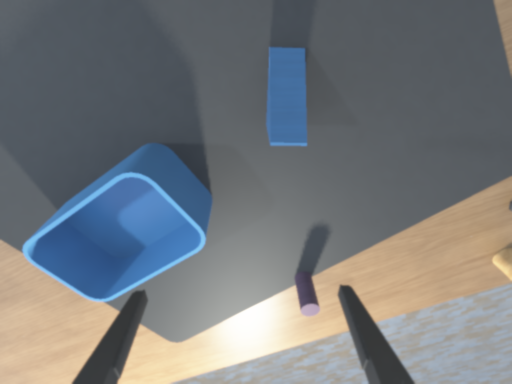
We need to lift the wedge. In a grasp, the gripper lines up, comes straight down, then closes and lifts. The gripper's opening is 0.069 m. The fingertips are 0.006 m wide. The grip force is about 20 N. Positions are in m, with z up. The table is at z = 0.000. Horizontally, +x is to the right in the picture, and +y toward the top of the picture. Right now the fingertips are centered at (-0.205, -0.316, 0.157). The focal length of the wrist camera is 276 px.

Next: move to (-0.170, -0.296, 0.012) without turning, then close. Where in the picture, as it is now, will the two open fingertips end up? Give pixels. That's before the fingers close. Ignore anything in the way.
(244, 119) and (333, 118)

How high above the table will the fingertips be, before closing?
0.012 m

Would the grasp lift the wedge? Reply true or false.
true

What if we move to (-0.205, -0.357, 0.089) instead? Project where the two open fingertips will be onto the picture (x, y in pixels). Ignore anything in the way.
(192, 249) and (299, 247)

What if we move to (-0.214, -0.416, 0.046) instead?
(197, 265) and (275, 263)

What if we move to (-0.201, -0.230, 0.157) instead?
(75, 4) and (421, 3)

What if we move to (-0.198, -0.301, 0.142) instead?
(168, 234) and (350, 229)

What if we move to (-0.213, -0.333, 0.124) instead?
(156, 262) and (297, 258)

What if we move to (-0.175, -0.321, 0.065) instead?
(237, 180) and (342, 178)

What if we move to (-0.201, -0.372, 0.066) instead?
(205, 242) and (297, 240)
